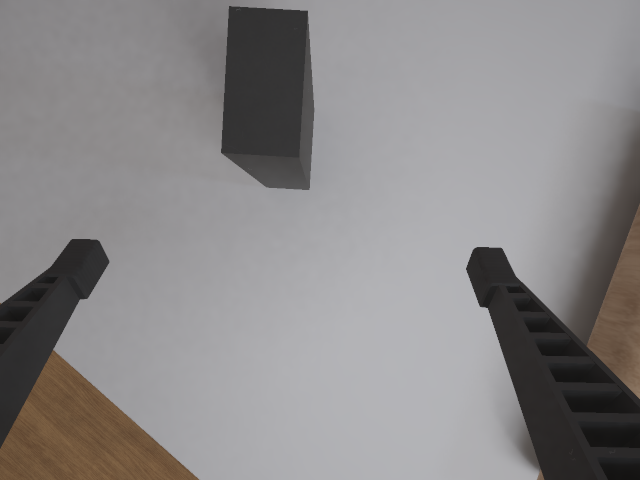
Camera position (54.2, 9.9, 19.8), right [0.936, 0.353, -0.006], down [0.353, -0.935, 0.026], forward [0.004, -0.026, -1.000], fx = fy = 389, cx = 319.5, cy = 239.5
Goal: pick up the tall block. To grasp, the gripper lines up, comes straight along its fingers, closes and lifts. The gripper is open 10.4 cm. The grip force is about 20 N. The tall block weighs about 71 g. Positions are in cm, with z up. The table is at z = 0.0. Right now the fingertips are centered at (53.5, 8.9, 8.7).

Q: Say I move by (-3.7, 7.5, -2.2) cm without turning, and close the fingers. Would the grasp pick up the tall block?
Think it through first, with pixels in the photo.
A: Open fingertips: (114, 0) and (423, 5)
Their height above the table: 6.6 cm
Way in: clear.
The fingers overlap it by 3.3 cm from their tips.
Width at the pads: 1.7 cm
Once gripped, the pads press on it head-on.
Weight: about 71 g
Center of mass: (281, 125)
The pads can hold that.
Answer: Yes.
